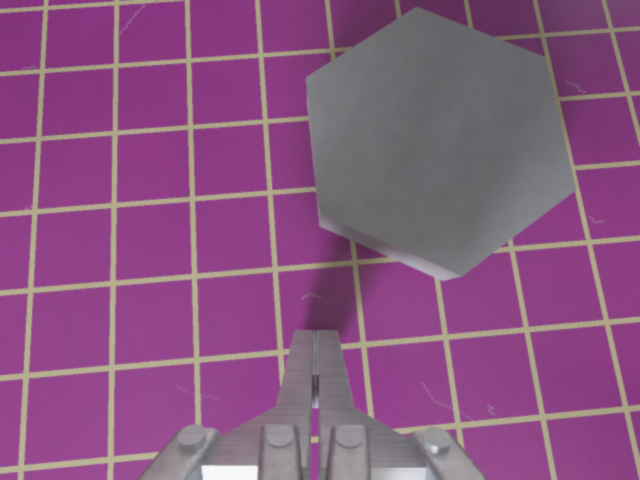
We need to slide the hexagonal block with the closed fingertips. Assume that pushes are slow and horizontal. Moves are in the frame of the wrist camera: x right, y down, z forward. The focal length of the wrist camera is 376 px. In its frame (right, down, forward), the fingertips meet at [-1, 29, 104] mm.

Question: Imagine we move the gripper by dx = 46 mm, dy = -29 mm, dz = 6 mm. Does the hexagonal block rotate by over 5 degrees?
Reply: Yes
